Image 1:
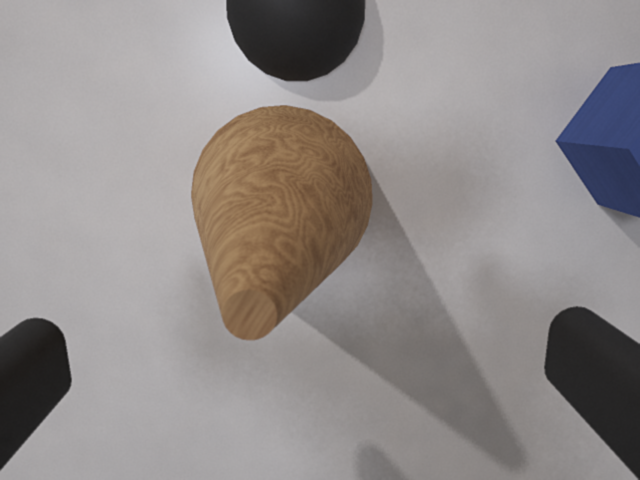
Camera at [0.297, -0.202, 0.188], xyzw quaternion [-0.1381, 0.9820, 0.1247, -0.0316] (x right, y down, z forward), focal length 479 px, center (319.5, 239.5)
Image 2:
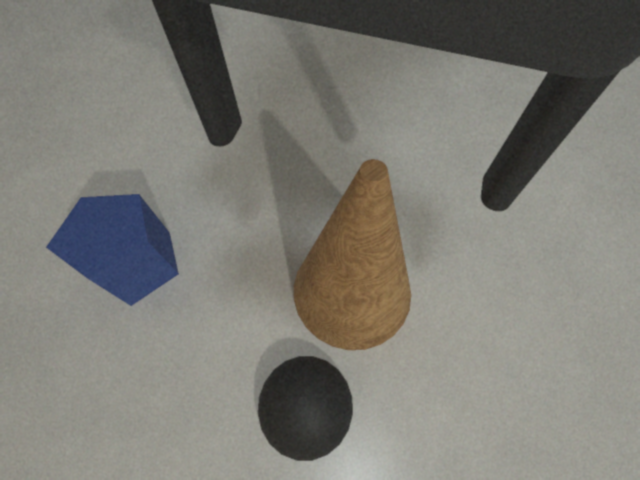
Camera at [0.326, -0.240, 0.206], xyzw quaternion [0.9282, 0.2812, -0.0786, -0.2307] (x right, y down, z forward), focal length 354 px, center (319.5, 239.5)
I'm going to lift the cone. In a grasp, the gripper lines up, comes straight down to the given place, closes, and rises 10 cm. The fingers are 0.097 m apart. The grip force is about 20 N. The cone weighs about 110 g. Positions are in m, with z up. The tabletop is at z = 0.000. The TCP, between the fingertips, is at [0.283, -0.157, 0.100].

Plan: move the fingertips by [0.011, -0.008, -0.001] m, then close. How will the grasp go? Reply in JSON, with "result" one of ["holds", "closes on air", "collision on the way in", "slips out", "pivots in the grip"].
{"result": "holds"}

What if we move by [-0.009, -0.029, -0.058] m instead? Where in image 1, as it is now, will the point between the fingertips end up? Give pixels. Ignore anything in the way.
[363, 186]

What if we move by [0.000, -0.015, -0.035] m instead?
[325, 239]

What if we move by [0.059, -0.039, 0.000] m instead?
[41, 75]
